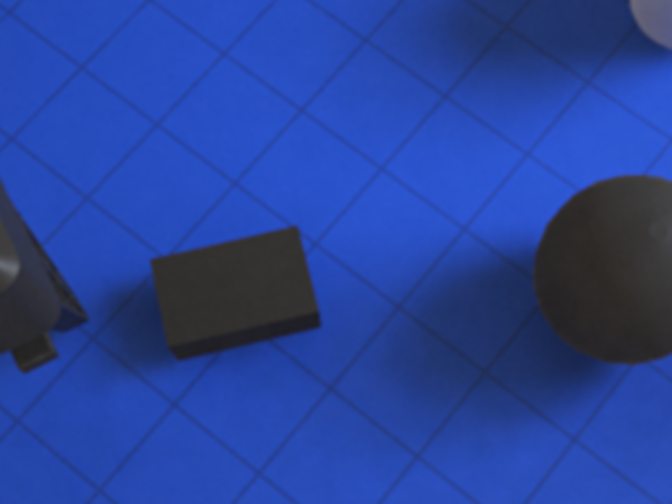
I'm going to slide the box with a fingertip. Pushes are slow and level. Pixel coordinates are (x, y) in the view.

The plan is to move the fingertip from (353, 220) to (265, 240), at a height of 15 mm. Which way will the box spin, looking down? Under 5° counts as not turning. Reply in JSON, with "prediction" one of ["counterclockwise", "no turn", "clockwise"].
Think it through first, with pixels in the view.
In the view, it goes mostly left.
The center of mass is at (237, 294). Projected to the push's height, it's at (235, 289).
The push's line passes above the center of mass.
Pushing left, above the center of mass, turns it counterclockwise.
Answer: {"prediction": "counterclockwise"}
